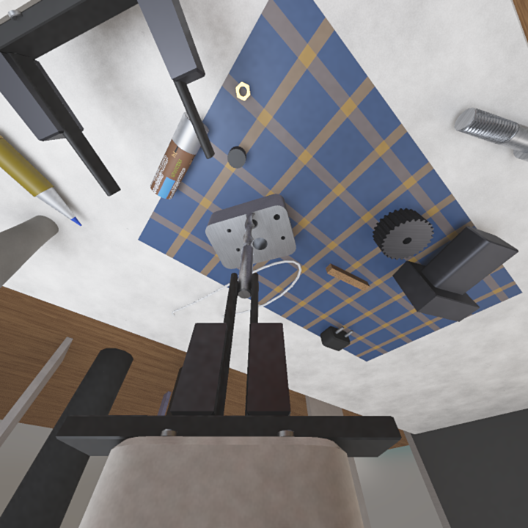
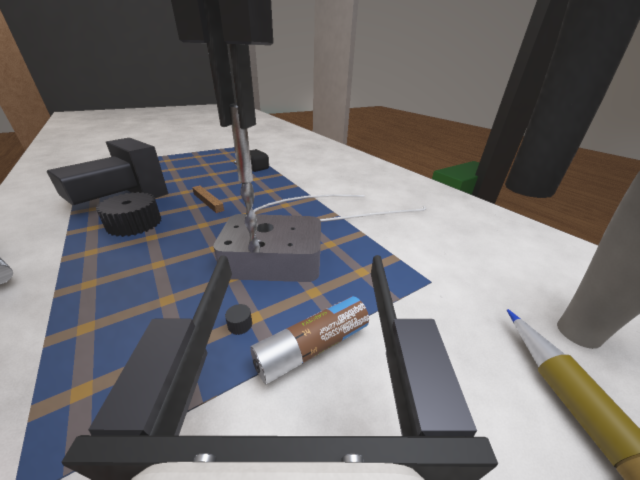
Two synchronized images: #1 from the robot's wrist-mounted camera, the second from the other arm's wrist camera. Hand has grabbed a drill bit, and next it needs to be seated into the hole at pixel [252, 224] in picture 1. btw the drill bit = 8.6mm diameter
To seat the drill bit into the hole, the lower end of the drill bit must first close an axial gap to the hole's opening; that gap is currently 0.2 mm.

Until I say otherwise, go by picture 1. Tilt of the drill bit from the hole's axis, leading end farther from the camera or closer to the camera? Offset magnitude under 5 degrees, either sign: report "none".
none
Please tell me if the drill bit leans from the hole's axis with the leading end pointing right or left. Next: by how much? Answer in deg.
0 degrees
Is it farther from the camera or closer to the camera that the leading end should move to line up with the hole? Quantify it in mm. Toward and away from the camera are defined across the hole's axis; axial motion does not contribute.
farther, 9.7 mm
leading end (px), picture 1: (250, 214)
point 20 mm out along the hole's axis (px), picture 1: (251, 235)
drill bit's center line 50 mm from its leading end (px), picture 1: (248, 246)
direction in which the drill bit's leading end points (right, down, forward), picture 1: [0.00, -0.63, 0.78]
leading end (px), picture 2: (254, 250)
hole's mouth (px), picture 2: (259, 243)
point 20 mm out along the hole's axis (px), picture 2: (256, 220)
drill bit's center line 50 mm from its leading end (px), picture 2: (246, 186)
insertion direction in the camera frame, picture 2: [-0.03, 0.83, 0.55]
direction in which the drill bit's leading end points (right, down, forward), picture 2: [-0.03, 0.84, 0.55]
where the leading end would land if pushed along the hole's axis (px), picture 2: (254, 251)
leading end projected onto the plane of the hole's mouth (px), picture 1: (250, 214)
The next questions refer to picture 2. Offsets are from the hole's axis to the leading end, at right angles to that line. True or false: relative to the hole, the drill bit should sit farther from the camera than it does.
True
